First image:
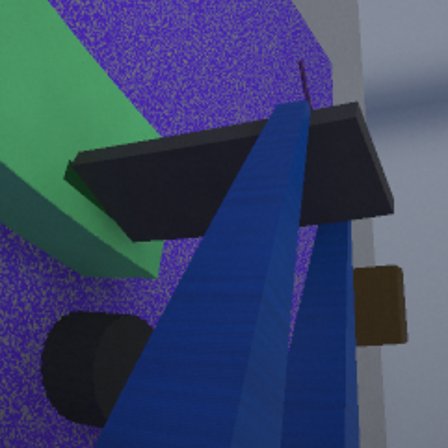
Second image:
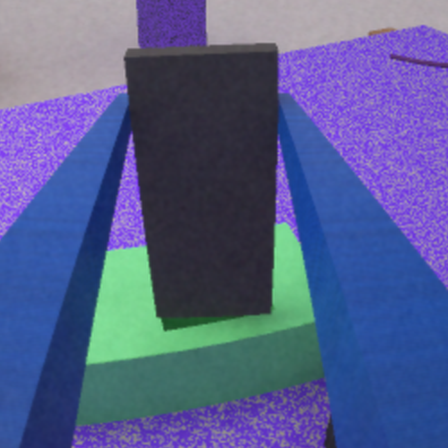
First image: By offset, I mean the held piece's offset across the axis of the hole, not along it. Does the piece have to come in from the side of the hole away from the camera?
No

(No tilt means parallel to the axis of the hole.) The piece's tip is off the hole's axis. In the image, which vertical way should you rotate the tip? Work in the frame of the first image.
Up

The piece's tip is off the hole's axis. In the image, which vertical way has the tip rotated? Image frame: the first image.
Down

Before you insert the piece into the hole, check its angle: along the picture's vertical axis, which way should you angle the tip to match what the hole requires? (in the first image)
Up

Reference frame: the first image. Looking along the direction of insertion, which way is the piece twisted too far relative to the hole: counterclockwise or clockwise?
clockwise

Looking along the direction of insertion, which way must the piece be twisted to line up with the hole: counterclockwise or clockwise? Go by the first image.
counterclockwise
